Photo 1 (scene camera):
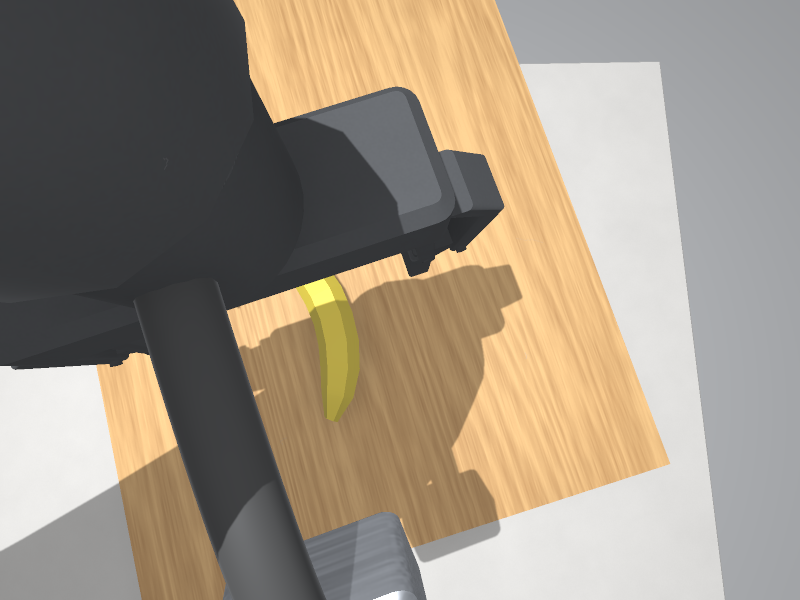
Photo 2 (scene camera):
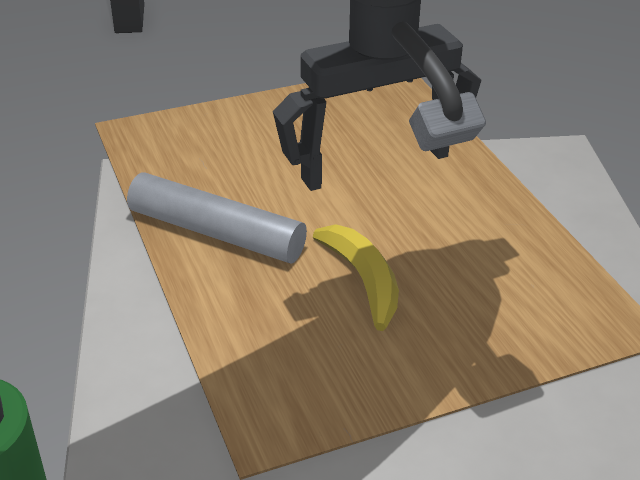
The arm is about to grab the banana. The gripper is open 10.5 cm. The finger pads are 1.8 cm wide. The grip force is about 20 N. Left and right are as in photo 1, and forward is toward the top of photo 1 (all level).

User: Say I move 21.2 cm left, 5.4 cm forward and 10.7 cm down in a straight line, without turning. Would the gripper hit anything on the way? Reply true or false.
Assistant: true
